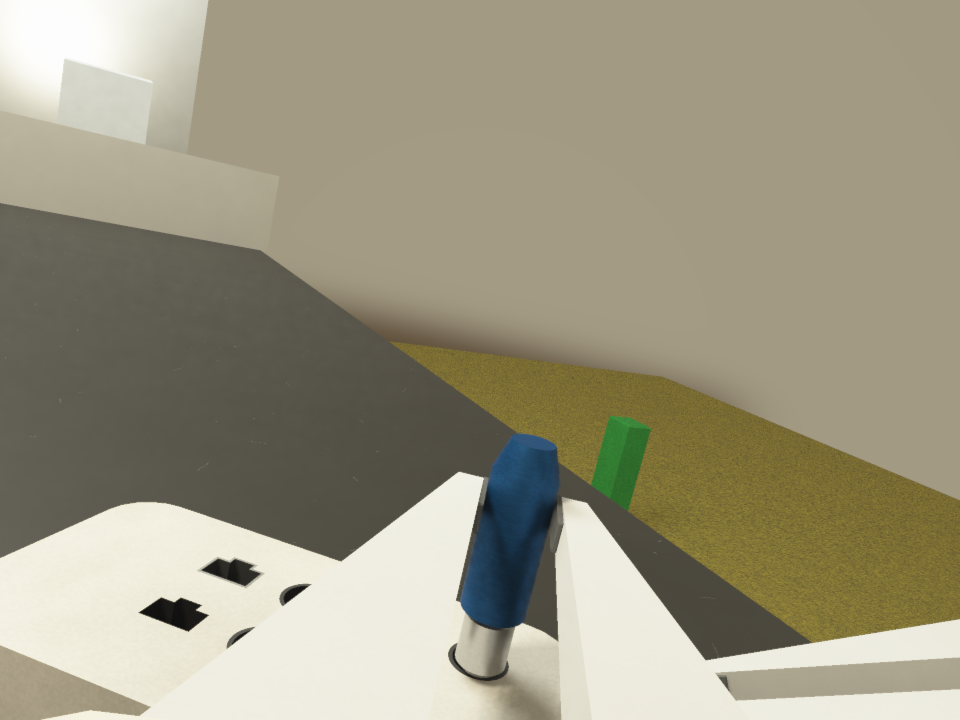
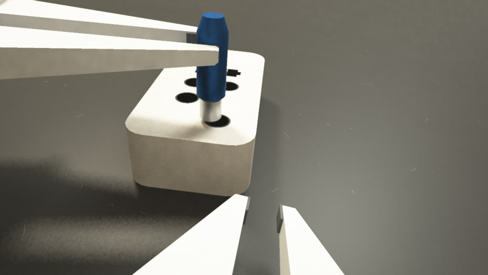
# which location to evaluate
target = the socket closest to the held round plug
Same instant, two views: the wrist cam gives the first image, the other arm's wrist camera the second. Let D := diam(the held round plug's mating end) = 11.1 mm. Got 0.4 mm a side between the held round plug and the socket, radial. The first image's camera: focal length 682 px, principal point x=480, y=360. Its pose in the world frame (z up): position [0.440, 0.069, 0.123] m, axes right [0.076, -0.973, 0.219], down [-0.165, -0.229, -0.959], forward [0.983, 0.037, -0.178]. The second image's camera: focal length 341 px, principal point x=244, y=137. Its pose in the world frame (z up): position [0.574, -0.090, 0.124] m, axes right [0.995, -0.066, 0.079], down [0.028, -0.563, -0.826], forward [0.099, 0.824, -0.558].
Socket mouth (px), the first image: x=478, y=659
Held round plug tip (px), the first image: x=478, y=666
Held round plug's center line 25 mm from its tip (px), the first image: x=504, y=560
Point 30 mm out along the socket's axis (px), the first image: x=509, y=535
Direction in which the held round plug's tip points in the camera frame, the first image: [-0.22, 0.96, 0.18]
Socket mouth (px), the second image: x=217, y=120
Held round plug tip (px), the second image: x=210, y=118
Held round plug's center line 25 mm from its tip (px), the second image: x=211, y=73
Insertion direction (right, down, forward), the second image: [-0.08, 0.83, 0.56]
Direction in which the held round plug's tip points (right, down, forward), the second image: [-0.08, 0.83, 0.56]
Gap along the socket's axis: 1.0 mm
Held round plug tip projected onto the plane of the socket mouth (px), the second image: x=210, y=120
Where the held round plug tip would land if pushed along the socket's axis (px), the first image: x=477, y=670
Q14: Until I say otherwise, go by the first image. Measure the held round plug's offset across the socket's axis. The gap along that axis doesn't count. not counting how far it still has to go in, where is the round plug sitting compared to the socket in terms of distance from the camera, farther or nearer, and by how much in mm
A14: nearer, 3.7 mm
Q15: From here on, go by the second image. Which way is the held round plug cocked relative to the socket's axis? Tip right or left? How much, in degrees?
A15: 0 degrees
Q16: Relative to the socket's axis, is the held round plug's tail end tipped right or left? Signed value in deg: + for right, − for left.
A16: 0
